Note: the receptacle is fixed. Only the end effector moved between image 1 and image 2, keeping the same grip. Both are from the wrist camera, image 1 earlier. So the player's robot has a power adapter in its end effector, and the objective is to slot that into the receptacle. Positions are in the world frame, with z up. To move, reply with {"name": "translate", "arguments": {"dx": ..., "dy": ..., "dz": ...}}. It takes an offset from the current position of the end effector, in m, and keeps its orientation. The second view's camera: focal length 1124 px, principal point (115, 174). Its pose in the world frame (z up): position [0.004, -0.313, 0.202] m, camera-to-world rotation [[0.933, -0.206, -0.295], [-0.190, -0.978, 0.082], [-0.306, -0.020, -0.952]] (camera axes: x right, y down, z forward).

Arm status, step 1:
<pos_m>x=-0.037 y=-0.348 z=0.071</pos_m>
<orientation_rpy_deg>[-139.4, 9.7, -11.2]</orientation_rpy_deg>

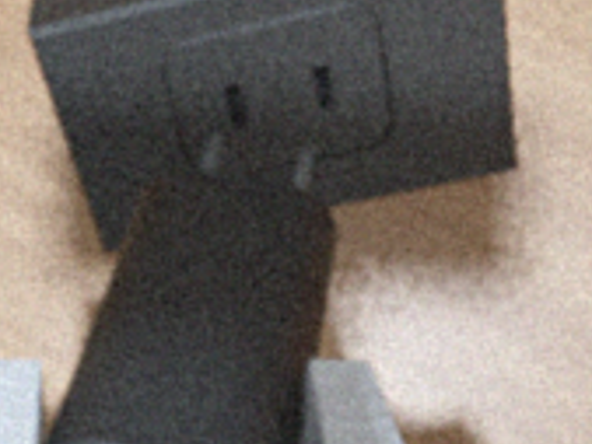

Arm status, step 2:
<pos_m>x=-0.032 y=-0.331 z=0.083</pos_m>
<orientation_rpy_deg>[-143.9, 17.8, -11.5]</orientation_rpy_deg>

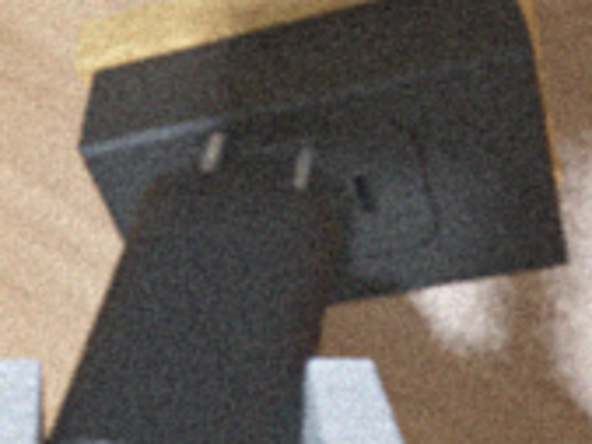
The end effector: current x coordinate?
-0.032 m
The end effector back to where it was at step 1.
{"name": "translate", "arguments": {"dx": -0.005, "dy": -0.017, "dz": -0.012}}
